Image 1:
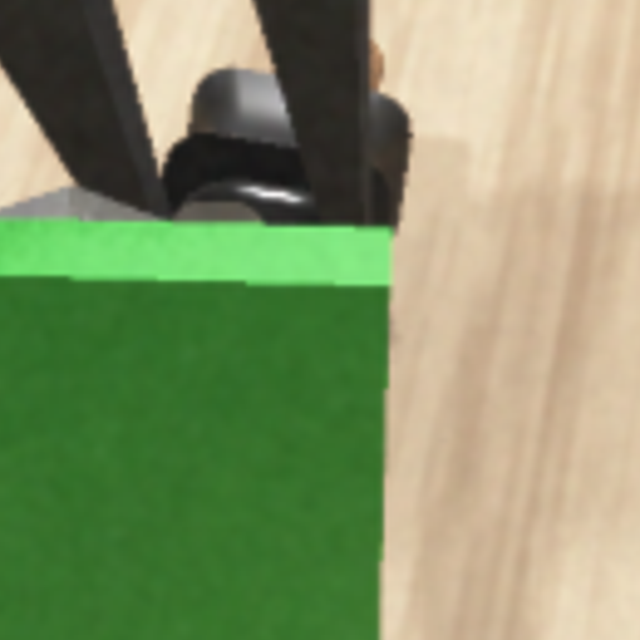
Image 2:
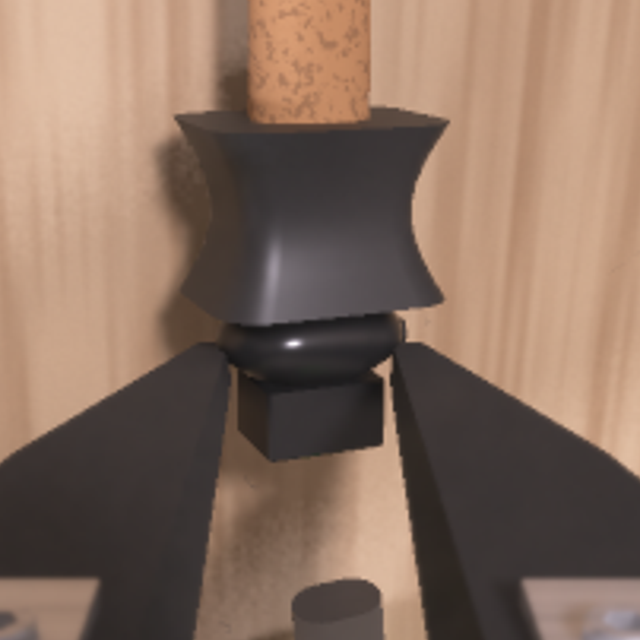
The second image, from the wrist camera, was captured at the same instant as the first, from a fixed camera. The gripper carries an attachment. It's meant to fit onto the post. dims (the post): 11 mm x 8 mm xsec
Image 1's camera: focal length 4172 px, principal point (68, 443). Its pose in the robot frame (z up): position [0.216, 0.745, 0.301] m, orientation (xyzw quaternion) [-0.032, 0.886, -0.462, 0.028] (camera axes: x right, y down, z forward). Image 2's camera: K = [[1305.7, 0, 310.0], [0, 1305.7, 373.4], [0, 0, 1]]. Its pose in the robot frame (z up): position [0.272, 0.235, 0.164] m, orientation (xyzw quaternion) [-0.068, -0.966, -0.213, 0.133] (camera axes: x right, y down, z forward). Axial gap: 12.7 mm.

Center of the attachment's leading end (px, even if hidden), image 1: (246, 295)
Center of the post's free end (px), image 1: (218, 230)
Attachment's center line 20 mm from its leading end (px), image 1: (271, 226)
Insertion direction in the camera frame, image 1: [-0.08, 0.57, -0.82]
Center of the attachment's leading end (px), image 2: (309, 439)
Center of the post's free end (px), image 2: (336, 600)
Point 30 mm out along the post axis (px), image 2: (317, 374)
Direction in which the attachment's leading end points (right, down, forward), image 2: [0.00, 0.95, 0.30]
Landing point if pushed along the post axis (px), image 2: (317, 523)
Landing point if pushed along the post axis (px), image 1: (241, 352)

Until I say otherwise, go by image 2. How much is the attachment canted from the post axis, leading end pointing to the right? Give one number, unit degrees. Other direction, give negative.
-4.6

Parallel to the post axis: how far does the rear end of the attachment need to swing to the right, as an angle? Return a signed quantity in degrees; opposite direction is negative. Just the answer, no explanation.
-4.6

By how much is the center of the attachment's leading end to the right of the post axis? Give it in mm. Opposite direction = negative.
-1.6

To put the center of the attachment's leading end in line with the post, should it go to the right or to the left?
Right

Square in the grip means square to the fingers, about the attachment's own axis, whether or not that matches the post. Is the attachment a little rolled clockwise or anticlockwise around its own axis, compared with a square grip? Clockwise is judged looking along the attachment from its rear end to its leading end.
Anticlockwise

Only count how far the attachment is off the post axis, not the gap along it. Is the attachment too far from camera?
Yes

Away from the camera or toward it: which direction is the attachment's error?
Away from the camera.

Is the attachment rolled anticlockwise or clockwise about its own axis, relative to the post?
Anticlockwise

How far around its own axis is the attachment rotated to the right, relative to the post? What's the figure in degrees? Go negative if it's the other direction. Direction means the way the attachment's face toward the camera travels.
5.7

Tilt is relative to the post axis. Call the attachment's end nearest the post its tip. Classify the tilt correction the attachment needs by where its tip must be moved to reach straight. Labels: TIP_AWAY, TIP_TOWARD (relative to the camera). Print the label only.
TIP_AWAY
